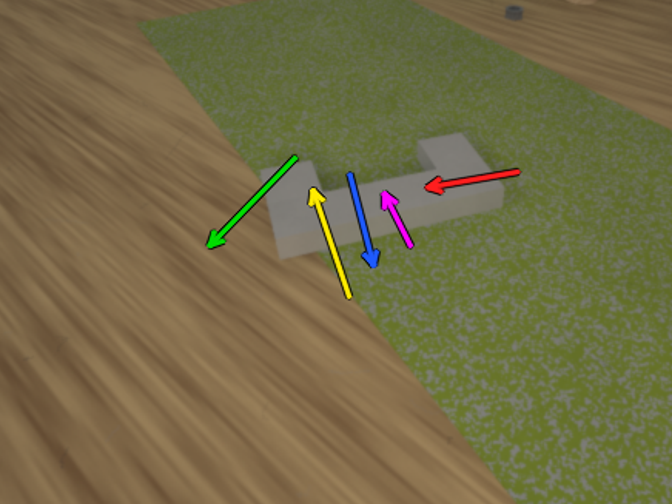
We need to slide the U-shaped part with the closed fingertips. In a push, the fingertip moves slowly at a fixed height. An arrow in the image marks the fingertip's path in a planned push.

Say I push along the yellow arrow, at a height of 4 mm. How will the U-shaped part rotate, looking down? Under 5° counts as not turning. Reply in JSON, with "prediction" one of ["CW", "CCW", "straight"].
{"prediction": "CW"}
